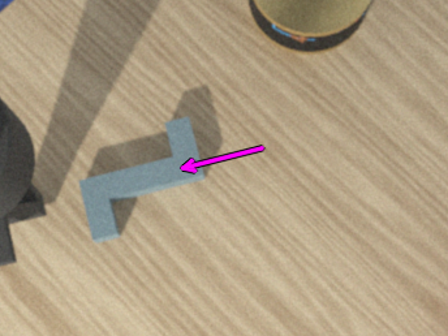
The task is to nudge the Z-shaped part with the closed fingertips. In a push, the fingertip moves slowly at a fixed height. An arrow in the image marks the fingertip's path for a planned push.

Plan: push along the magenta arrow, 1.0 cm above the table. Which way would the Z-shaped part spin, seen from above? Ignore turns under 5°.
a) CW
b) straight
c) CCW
b
